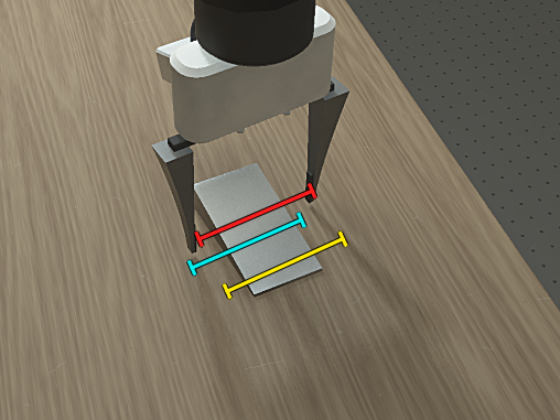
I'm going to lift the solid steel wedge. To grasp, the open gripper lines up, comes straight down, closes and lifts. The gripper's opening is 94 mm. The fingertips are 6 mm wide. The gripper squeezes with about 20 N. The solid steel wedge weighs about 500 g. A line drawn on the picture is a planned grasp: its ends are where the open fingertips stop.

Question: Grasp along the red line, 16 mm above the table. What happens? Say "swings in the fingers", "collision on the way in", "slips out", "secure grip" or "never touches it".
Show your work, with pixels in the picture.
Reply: Open fingertips: [199, 239] and [312, 190]
Way in: clear.
Between the pads: nothing. They close 2 mm short of it.
Answer: never touches it
